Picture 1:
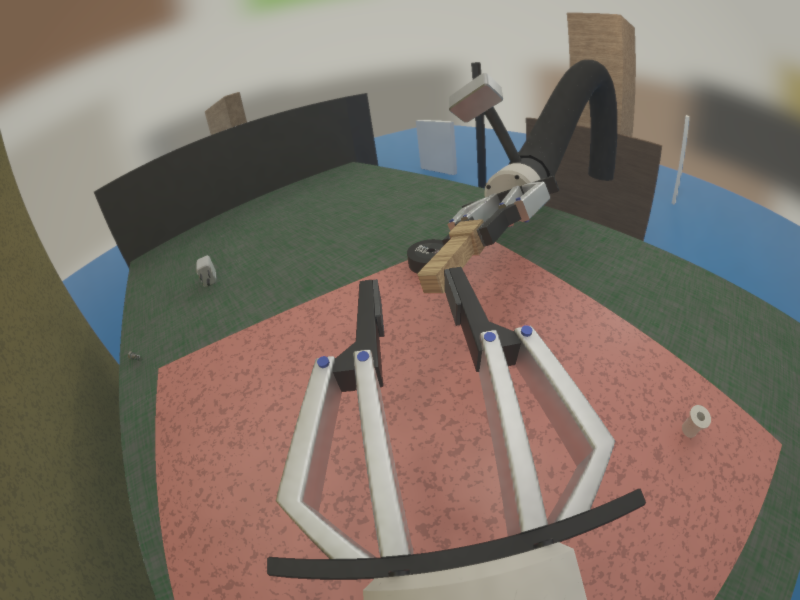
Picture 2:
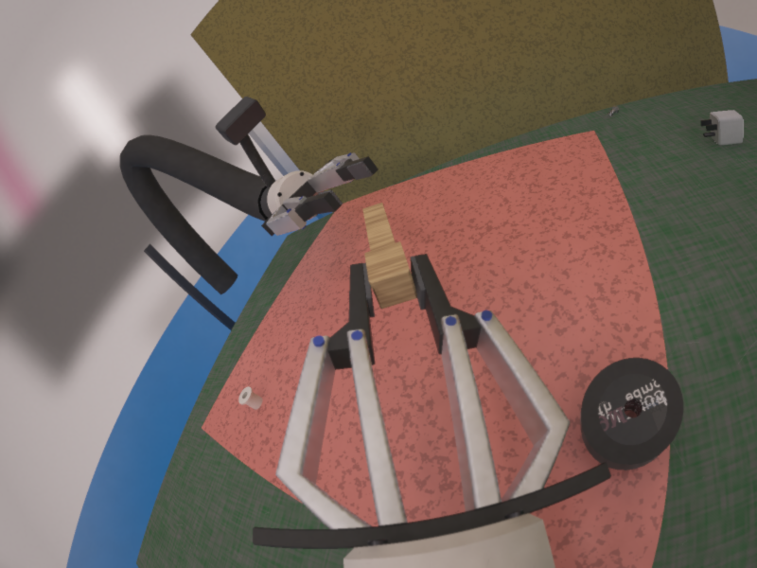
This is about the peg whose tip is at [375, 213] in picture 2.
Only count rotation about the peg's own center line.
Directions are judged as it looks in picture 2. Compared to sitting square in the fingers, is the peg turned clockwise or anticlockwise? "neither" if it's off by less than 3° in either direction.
Anticlockwise
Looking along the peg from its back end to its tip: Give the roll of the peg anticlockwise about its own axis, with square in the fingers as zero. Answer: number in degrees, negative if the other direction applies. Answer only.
11
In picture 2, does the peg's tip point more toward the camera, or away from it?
Away
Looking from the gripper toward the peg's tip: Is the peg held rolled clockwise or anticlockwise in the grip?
Anticlockwise
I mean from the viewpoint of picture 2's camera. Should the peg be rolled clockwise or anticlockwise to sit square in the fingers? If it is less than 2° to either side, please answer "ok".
Clockwise
